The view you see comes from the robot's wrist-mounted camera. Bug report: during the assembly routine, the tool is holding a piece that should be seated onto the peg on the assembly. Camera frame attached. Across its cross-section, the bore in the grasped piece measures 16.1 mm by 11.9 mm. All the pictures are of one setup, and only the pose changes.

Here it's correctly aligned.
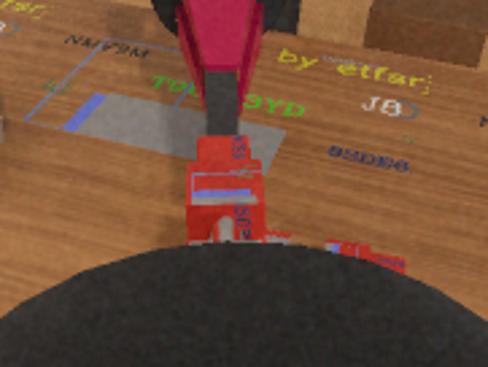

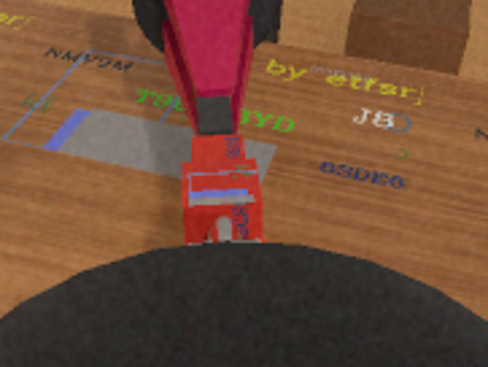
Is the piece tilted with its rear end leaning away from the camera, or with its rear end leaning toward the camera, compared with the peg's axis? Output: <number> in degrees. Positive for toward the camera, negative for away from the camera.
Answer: -0.4
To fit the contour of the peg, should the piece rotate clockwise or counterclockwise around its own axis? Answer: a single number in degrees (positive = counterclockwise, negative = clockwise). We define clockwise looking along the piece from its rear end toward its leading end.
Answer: 0.0
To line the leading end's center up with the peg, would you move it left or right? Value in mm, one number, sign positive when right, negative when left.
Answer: 0
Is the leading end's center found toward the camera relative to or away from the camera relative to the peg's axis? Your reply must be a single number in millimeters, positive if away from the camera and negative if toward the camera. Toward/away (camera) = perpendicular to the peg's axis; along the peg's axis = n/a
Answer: 0

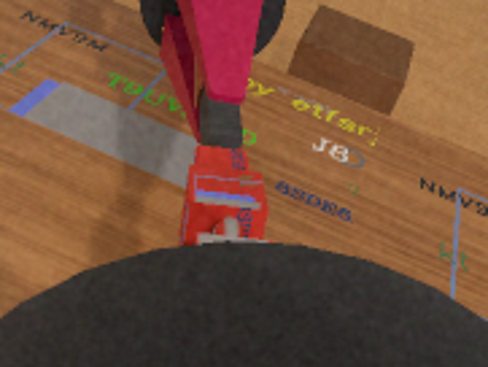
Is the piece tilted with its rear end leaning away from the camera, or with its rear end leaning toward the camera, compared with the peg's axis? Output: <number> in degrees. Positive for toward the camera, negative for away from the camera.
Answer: 5.2
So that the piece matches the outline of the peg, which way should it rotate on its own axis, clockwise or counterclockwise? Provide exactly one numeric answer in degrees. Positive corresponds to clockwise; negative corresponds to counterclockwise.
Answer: 2.5
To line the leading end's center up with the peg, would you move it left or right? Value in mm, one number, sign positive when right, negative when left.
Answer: 2
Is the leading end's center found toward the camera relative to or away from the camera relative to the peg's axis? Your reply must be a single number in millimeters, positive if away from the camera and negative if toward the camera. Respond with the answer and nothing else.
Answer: -1

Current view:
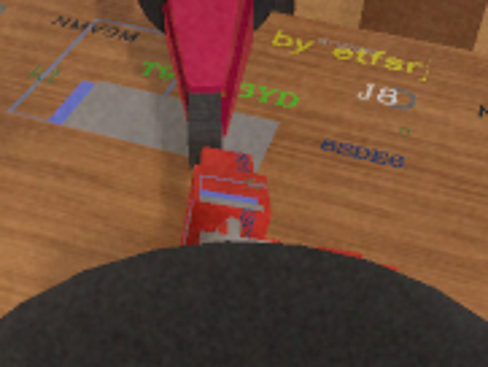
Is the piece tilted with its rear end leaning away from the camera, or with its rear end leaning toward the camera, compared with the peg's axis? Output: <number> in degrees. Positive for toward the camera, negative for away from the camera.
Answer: 9.8
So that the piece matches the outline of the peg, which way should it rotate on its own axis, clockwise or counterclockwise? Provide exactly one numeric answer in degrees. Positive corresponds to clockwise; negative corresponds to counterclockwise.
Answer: -13.0
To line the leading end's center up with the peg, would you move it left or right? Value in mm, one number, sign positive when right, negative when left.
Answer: -5
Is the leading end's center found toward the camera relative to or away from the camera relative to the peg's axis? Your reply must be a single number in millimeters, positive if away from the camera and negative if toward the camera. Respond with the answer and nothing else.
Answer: 2

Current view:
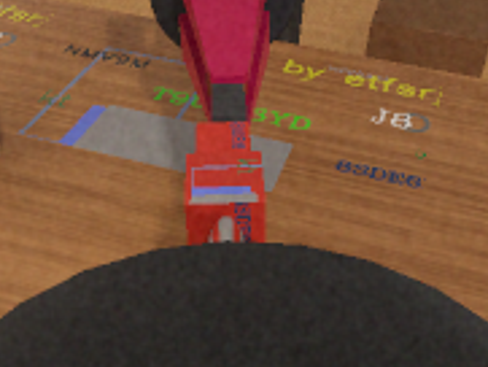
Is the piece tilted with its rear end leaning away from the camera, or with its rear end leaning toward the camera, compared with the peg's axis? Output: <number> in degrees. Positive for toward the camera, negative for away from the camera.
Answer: -7.0
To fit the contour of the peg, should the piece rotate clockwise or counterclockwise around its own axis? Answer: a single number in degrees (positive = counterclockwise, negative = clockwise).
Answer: 0.0
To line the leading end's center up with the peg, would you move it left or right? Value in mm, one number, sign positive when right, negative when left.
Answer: 2
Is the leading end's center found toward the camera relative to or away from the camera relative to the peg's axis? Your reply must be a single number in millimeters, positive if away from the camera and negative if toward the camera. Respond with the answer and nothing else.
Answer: -1
